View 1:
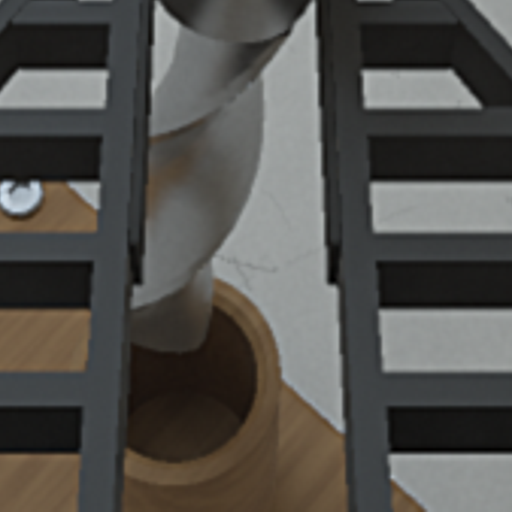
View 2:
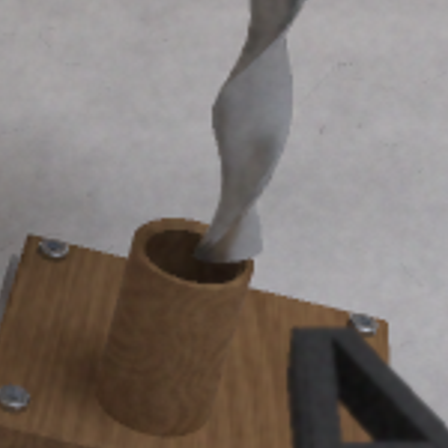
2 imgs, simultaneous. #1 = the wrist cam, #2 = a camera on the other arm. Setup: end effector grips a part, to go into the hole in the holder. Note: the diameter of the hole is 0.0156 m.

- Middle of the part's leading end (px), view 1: [145, 317]
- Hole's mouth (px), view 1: [175, 372]
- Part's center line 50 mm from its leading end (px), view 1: [218, 23]
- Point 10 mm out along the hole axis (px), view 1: [172, 328]
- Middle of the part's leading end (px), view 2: [227, 251]
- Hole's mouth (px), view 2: [193, 252]
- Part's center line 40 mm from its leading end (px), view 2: [265, 35]
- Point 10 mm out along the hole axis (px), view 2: [208, 199]
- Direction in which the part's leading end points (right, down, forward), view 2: [-0.11, 0.83, 0.55]
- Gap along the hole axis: 2.4 mm
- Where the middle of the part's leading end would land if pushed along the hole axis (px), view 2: [223, 263]
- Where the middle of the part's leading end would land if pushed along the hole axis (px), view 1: [146, 327]
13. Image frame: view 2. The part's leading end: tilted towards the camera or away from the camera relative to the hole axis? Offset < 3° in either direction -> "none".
Away
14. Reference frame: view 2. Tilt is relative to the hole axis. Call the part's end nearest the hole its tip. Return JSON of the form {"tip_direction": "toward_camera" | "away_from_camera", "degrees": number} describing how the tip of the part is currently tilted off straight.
{"tip_direction": "away_from_camera", "degrees": 7}
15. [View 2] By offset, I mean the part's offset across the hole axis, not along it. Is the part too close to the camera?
Yes.
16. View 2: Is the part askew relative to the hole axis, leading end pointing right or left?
Right
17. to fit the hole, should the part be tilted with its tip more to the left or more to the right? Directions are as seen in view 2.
left
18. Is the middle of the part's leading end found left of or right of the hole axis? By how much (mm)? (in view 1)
Left, 2.4 mm
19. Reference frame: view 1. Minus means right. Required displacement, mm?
-2.4 mm
